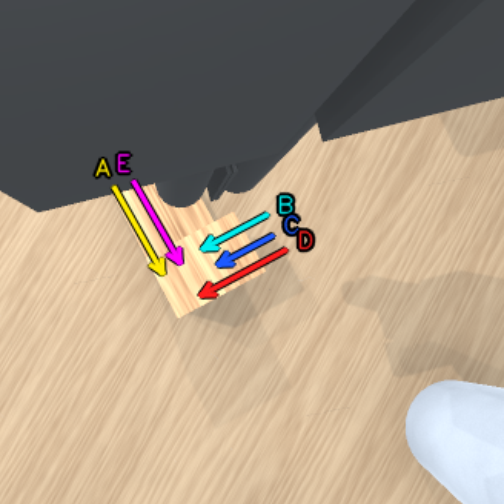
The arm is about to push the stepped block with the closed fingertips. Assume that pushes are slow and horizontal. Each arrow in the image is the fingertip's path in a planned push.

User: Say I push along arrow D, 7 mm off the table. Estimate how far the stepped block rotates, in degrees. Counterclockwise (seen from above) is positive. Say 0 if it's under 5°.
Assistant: -52
